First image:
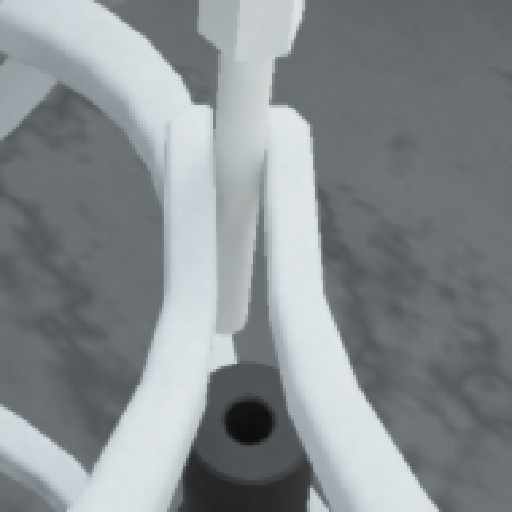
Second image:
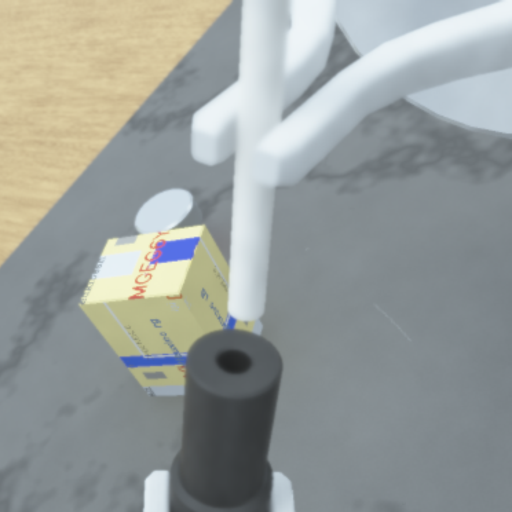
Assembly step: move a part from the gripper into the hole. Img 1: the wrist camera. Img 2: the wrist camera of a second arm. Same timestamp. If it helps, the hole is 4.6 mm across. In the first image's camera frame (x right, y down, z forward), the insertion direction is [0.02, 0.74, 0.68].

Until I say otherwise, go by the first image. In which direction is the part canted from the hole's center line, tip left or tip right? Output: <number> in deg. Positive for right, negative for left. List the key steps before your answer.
Tip at [224, 315]
30 mm back along its center line: [243, 100]
If it were straight, that would be at [228, 101]
The difference has a component of 14.9 px right
At about 12.86 px/mm, that's 14.9 / 12.86 = 1.2 mm
Its tail end leans asin(1.2 / 30) = 2° that way, so its tip points left
Answer: -2

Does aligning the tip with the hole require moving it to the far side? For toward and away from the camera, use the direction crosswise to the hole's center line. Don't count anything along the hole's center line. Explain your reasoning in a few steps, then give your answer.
The first image: tip at [224, 315], hole at [248, 419]
The second image: tip at [246, 308], hole at [234, 360]
Let g be the gap along the axis, d the offset away from the first image's camera, and s the offset to the right in the first image
s ≈ -2.6 mm
In the first image it looks 8.8 mm out along the axis: 0.49 g + 0.87 d + 0.01 s = 8.8
In the second image it looks 6.0 mm out along the axis: 0.7 g - 0.62 d + 0.36 s = 6.0
Solving: g = 12.6 mm, d = 3.0 mm
Answer: No
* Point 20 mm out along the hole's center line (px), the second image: [248, 236]
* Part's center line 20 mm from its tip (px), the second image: [256, 157]
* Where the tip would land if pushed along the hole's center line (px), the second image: [237, 382]
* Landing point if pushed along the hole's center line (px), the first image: [222, 388]
